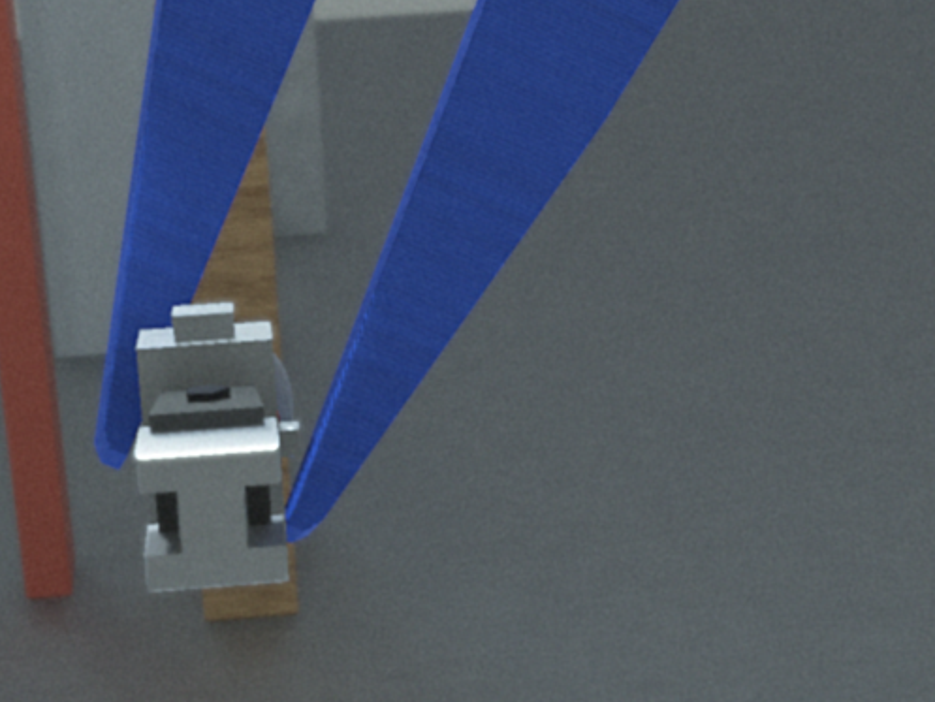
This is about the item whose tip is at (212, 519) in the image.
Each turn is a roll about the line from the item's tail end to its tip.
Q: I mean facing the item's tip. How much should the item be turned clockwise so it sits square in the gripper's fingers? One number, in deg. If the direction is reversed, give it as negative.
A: 28
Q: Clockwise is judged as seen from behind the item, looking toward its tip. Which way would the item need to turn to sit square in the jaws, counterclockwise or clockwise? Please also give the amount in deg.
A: Counterclockwise, 28°
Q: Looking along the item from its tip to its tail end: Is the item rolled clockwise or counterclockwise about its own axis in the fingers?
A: Counterclockwise
